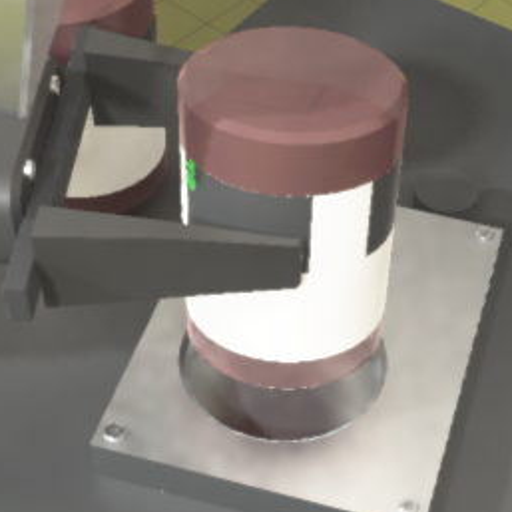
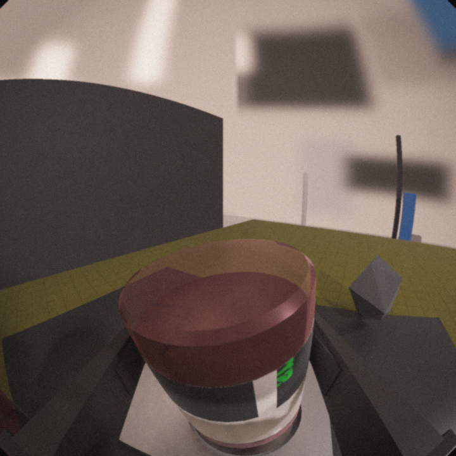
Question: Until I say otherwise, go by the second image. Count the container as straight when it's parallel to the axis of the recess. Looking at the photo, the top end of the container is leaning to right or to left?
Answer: left
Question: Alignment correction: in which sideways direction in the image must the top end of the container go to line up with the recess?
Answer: Right
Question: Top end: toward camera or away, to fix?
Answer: away
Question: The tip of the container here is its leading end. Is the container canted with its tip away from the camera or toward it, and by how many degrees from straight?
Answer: Tip away from the camera, 2°
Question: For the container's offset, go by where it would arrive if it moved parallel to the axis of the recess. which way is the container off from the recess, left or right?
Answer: left
